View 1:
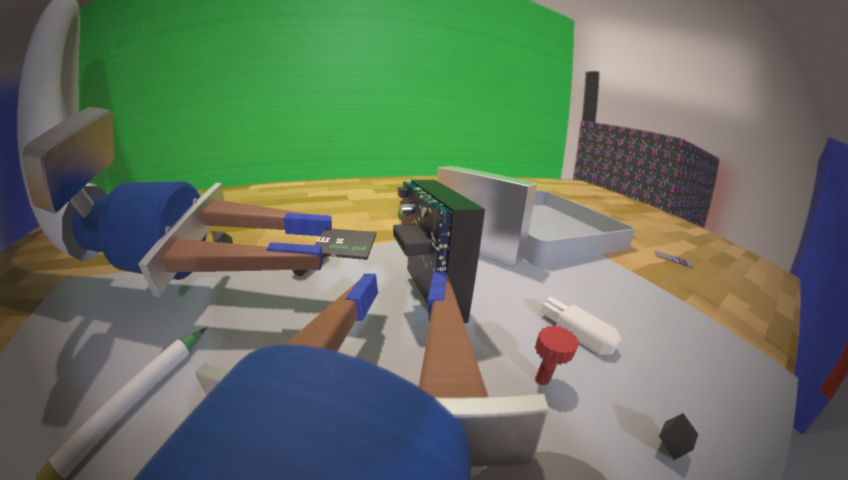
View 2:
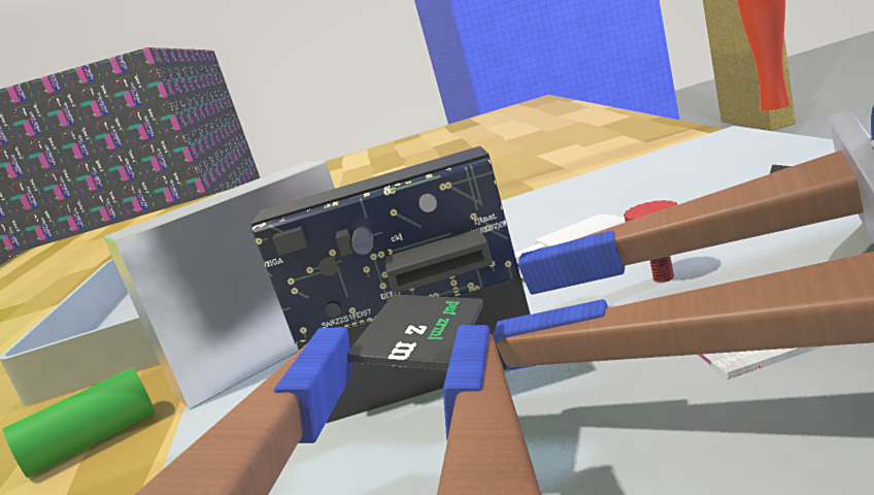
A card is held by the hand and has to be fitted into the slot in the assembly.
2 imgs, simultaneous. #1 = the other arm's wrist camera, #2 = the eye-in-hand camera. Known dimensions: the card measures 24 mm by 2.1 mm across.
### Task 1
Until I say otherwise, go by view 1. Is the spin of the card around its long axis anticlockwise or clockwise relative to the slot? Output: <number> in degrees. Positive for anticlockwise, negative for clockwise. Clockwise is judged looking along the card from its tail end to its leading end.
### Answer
-12
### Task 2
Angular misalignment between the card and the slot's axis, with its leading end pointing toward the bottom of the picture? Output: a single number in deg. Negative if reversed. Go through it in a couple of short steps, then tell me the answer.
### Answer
Leading end at (372, 245)
30 mm back along its center line: (321, 240)
If it were straight, that would be at (317, 249)
The difference has a component of 8.1 px toward the top of the picture
At about 1.82 px/mm, that's 8.1 / 1.82 = 4.5 mm
Its tail end leans asin(4.5 / 30) = 9° that way, so its leading end points toward the bottom of the picture
Answer: 9
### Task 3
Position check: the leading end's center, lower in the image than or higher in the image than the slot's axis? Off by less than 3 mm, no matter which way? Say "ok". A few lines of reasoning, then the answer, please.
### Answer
Leading end at (372, 245), slot at (398, 239)
Gap along the axis ≈ 14.2 mm
Pushed straight in, it lands at (397, 243)
Its miss has a component of 3.7 px toward the bottom of the picture
Scale that way ≈ 1.82 px/mm
Offset = 3.7 / 1.82 = 2.0 mm
Answer: ok
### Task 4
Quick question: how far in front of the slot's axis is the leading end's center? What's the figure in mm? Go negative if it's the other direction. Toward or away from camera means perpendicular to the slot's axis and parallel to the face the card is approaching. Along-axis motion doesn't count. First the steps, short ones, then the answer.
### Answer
View 1: leading end at (372, 245), slot at (398, 239)
View 2: leading end at (437, 299), slot at (439, 267)
Let g be the gap along the axis, d the offset away from view 1's camera, and s the offset downward in view 1
s ≈ 2.0 mm
In view 1 it looks 14.7 mm out along the axis: 0.97 g + 0.23 d = 14.7
In view 2 it looks -3.0 mm across the axis (right is positive): -0.92 d + 0.39 s = -3.0
Solving: g = 14.2 mm, d = 4.1 mm
Answer: -4.1
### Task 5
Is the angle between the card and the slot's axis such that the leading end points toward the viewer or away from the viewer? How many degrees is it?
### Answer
Toward, 20°
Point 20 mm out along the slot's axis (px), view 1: (362, 242)
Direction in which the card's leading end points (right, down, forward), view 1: [1.00, 0.08, -0.03]
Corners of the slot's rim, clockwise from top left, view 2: (394, 275), (482, 249), (485, 260), (397, 286)
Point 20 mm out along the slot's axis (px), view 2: (447, 292)
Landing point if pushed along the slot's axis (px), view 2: (433, 282)
